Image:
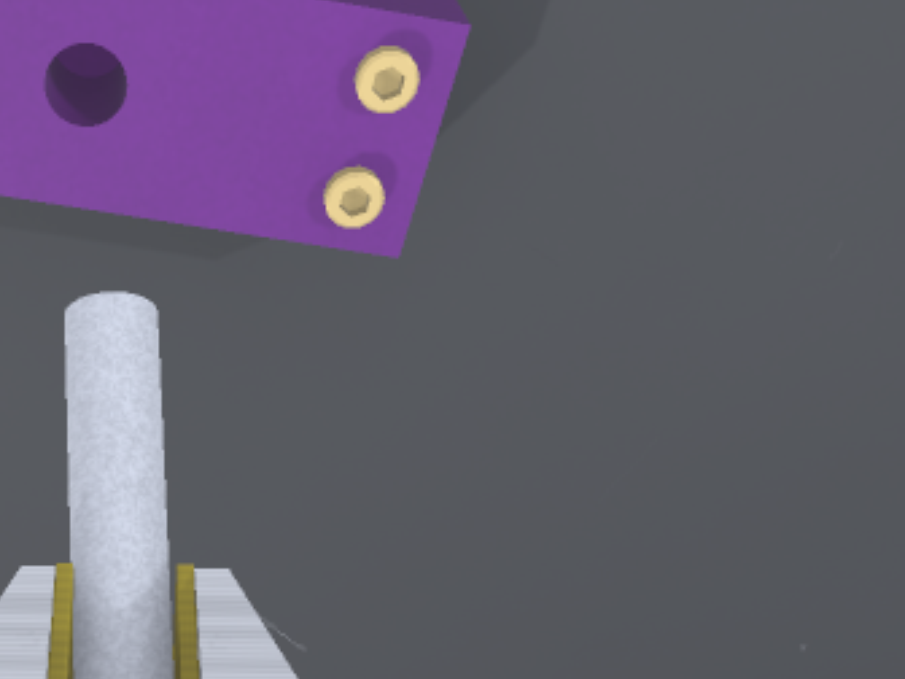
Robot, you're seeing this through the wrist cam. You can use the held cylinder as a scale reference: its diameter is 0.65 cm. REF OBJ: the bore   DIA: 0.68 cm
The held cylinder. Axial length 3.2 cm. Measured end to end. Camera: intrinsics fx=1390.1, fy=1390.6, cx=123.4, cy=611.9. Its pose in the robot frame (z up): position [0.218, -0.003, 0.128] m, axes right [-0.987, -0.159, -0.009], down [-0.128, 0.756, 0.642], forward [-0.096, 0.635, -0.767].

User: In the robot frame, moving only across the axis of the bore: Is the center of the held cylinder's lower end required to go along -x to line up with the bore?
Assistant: No

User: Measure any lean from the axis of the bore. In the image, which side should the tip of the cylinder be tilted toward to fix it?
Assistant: Right

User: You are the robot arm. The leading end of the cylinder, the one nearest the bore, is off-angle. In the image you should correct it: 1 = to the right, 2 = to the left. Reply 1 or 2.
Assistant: 1

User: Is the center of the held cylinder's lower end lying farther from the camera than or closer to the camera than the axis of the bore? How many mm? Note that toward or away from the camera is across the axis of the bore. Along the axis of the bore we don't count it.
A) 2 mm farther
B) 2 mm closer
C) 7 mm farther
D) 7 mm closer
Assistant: C

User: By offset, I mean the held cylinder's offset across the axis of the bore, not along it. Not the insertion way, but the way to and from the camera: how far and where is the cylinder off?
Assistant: 7 mm too far from the camera

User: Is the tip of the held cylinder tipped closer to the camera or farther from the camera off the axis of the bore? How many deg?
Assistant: Closer, 34.4 degrees

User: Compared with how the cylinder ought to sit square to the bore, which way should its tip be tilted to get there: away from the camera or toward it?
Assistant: Away from the camera

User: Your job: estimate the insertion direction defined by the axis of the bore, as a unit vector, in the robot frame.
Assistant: [0.00, 0.00, -1.00]

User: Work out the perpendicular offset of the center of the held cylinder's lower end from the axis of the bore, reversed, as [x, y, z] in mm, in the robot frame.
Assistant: [3.5, -6.2, 0.0]

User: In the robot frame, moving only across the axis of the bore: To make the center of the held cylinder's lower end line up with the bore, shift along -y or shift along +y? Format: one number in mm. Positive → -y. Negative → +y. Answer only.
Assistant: 6
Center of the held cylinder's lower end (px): (111, 314)
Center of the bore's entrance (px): (85, 85)
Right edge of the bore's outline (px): (127, 88)
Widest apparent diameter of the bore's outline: 84 px
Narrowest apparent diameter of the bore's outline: 82 px
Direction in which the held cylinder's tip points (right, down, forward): [-0.03, -0.96, 0.27]
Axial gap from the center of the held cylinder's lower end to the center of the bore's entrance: 26 mm
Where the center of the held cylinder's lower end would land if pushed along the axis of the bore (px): (116, 166)
